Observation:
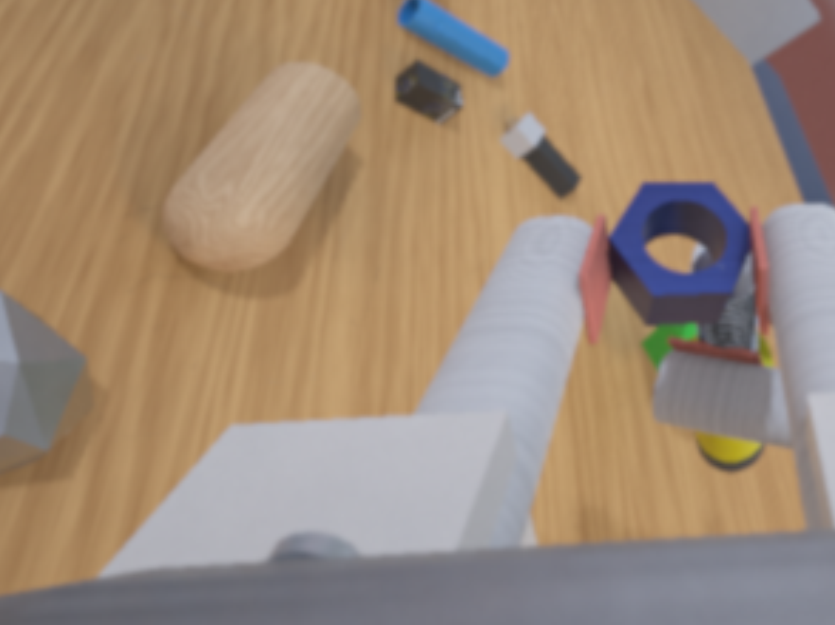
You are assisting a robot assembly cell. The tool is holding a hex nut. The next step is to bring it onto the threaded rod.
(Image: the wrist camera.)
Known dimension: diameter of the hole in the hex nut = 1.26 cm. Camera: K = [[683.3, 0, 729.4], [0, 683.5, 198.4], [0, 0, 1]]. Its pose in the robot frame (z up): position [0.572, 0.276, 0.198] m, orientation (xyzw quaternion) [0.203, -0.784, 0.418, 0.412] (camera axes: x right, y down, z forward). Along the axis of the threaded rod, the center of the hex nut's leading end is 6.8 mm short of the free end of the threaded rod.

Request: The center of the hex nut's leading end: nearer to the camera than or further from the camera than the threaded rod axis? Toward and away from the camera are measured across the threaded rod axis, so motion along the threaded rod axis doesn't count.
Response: nearer

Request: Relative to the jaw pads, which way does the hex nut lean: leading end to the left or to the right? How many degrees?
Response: left, 12°

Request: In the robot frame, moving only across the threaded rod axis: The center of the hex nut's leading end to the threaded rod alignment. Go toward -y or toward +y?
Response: -y

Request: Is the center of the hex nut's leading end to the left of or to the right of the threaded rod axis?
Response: left

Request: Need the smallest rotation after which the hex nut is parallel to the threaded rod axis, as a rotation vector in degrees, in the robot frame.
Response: [-4, 11, -2]

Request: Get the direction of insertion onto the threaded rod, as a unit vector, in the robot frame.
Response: [-0.78, -0.35, -0.52]
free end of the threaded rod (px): (724, 271)
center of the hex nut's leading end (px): (676, 269)
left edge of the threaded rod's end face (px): (691, 275)
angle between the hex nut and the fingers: 61°
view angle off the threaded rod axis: 29°
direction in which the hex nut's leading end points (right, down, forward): [-0.19, 0.58, 0.79]
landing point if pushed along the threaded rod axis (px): (679, 289)
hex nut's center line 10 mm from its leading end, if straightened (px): (670, 236)
